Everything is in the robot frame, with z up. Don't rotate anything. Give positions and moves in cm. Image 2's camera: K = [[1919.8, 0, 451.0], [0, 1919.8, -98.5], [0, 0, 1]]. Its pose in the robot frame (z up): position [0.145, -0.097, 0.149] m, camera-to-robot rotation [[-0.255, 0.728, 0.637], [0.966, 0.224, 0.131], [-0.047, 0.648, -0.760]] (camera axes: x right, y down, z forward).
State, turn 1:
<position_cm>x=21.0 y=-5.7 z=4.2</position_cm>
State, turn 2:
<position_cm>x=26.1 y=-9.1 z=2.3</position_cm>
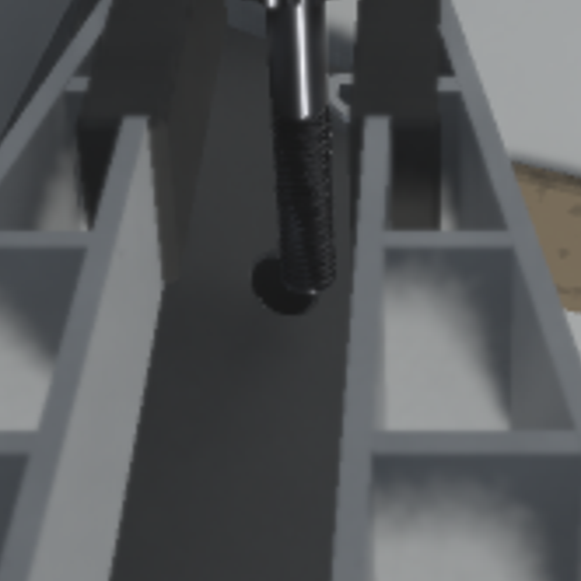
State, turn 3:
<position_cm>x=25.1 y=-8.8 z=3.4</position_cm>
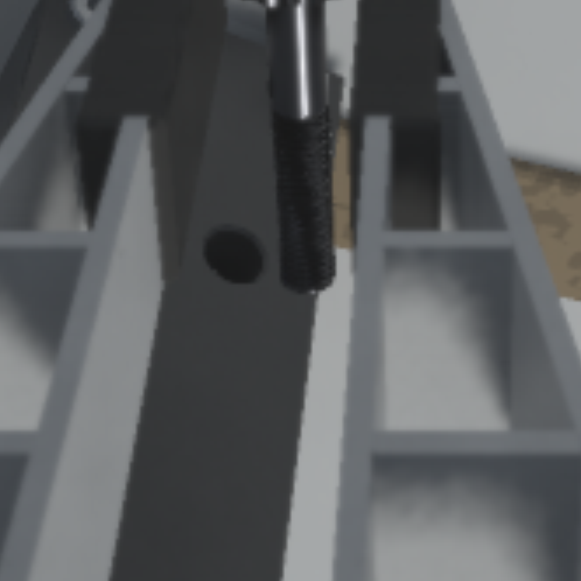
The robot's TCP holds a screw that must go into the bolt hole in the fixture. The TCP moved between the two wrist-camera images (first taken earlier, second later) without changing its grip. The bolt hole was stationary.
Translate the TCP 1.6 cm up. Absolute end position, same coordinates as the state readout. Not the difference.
x=25.1 y=-8.8 z=5.0
